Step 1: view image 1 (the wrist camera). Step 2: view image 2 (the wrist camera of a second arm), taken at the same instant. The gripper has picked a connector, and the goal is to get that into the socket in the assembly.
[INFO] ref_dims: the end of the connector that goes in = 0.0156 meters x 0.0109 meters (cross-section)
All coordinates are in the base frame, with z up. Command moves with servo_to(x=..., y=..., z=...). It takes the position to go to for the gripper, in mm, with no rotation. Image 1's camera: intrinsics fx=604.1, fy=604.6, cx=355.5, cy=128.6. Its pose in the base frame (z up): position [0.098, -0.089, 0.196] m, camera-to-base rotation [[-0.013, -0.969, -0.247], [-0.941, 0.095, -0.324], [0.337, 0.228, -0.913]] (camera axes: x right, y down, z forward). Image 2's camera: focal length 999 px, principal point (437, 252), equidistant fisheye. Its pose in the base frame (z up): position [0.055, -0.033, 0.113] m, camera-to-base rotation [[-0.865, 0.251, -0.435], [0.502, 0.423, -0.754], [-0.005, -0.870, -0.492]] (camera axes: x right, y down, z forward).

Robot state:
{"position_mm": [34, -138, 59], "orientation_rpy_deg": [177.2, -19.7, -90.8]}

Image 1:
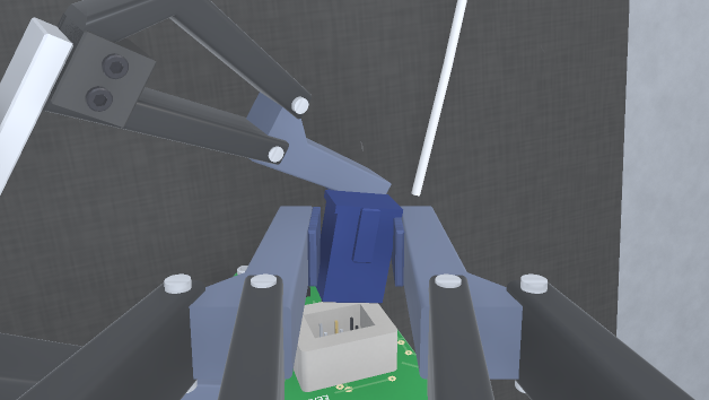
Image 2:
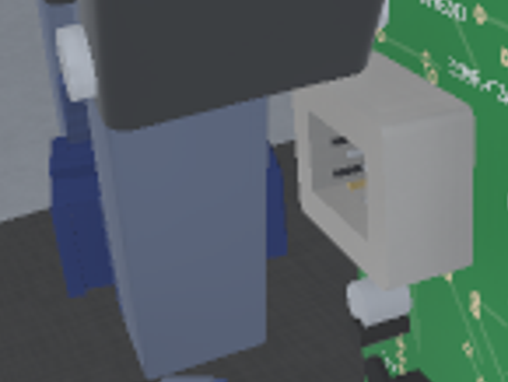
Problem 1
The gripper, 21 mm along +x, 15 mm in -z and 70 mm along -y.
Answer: servo_to(x=55, y=-208, z=44)
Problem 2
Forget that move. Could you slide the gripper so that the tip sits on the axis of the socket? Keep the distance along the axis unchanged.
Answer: servo_to(x=34, y=-136, z=59)
